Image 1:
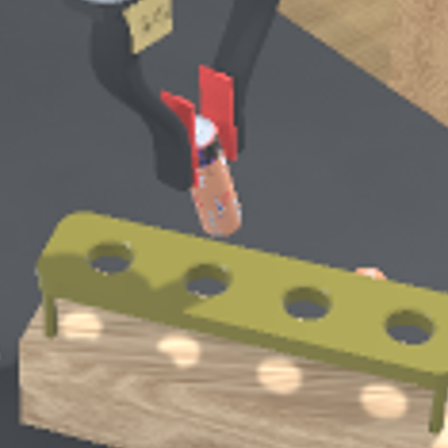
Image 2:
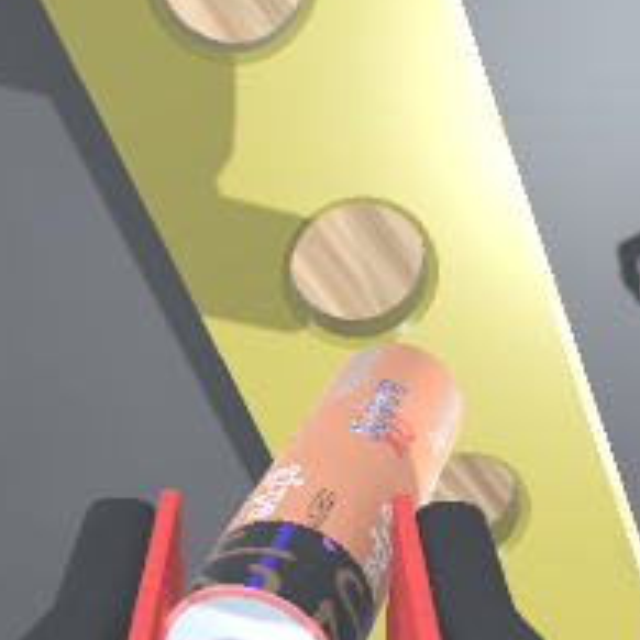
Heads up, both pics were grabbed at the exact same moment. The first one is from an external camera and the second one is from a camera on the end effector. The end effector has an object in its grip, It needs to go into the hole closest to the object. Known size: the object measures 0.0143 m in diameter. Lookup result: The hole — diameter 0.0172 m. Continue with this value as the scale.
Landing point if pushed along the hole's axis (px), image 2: [376, 309]
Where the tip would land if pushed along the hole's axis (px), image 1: [219, 280]
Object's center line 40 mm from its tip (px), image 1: [200, 150]
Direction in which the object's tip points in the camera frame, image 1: [0.23, 0.65, 0.72]
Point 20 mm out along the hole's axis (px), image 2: [372, 337]
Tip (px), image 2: [396, 405]
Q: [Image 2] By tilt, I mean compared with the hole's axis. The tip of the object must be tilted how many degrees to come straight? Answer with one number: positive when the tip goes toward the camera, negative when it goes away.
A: +5°
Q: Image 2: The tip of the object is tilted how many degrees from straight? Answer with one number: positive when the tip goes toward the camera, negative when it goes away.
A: -5°
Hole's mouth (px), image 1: [206, 278]
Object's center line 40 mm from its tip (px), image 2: [286, 601]
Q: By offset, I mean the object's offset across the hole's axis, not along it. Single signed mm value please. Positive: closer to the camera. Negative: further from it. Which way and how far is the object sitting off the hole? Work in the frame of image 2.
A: -4.6
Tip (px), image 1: [222, 220]
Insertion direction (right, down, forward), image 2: [-0.04, -0.55, 0.84]
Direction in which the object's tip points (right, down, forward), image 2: [0.27, -0.51, 0.82]
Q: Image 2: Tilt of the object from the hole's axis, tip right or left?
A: Right
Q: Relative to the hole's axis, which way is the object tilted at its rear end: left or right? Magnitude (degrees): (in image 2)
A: Left, 17°
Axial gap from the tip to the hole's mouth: 28.4 mm
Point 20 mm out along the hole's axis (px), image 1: [208, 236]
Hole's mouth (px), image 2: [360, 275]
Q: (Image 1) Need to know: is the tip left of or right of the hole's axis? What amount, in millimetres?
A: Right, 4.7 mm
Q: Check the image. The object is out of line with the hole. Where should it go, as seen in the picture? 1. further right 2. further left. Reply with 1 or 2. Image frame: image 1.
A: 2
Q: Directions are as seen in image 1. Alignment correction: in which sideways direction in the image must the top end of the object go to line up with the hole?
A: Right
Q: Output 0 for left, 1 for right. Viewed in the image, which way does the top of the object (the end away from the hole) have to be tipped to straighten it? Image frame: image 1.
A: 1
